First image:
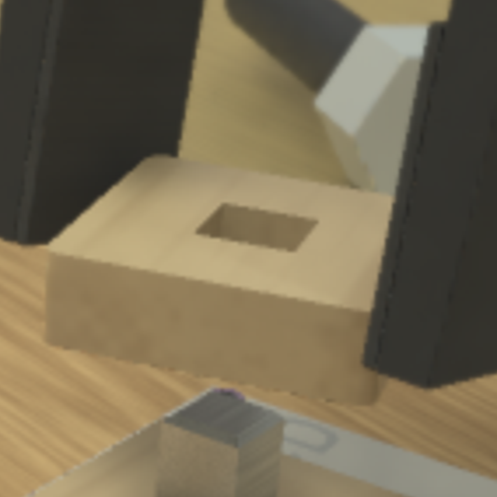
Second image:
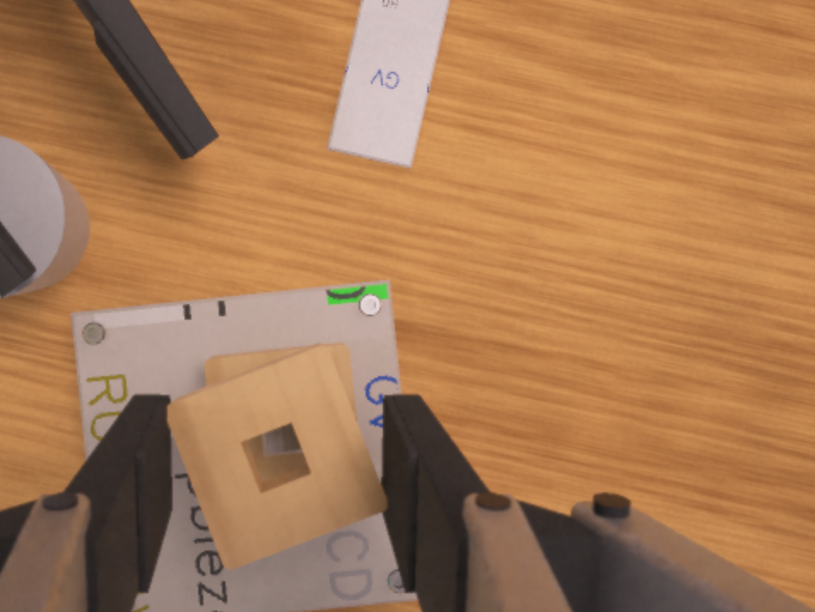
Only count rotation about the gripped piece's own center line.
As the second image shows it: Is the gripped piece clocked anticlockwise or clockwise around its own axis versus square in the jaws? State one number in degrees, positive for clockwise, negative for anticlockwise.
-21.3
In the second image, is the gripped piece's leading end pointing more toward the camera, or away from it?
Away
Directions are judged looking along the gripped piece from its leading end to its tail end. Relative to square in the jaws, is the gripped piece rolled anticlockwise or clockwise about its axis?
Clockwise
